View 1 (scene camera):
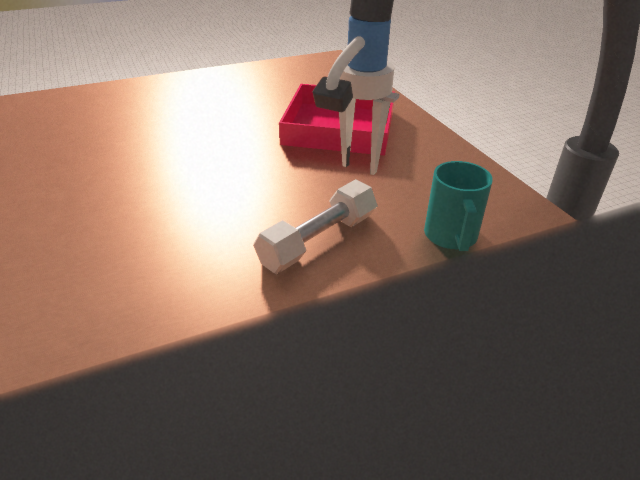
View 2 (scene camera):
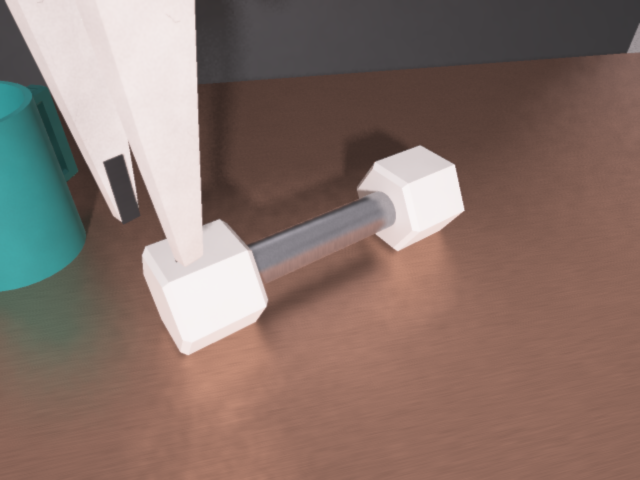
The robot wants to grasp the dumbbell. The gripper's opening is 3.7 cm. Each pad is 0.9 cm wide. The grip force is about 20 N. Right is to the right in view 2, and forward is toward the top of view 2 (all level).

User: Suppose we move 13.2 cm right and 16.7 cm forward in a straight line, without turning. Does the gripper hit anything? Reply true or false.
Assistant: false
